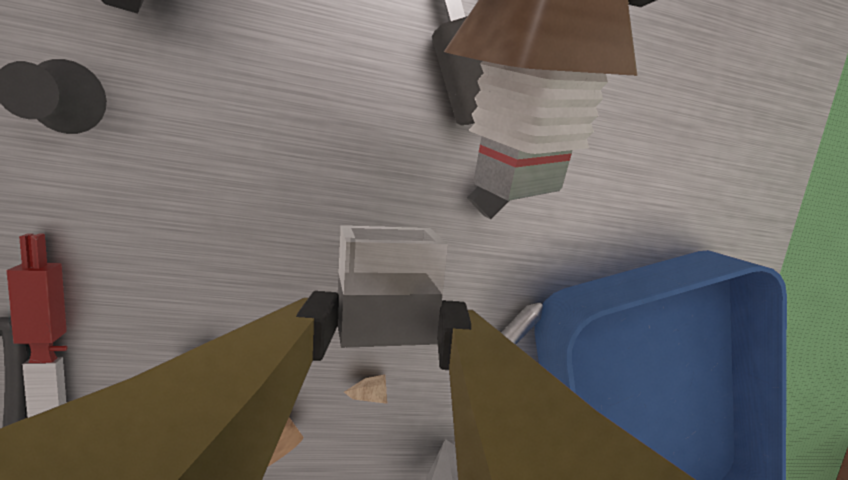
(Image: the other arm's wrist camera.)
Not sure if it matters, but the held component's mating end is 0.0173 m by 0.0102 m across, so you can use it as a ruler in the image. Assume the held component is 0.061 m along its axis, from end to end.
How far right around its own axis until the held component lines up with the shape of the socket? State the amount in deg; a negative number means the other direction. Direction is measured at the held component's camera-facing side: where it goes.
-25
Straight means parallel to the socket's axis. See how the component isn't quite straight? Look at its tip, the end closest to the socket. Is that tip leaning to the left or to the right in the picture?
Left
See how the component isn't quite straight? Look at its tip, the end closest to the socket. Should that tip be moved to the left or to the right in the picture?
Right
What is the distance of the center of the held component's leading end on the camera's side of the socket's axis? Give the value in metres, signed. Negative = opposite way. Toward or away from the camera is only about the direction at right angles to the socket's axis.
0.0010
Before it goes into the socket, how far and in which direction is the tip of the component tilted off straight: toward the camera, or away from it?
11° away from the camera
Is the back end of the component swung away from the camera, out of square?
No
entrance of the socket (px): x=392, y=234
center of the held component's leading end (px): x=517, y=187
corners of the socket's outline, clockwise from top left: x=351, y=227, x=424, y=230, x=435, y=241, x=355, y=239
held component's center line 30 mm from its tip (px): x=552, y=36
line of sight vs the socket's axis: 76°
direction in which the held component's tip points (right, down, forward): [-0.13, 0.89, 0.43]
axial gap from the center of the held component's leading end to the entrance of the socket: 0.0133 m
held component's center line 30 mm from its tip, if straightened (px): x=538, y=38
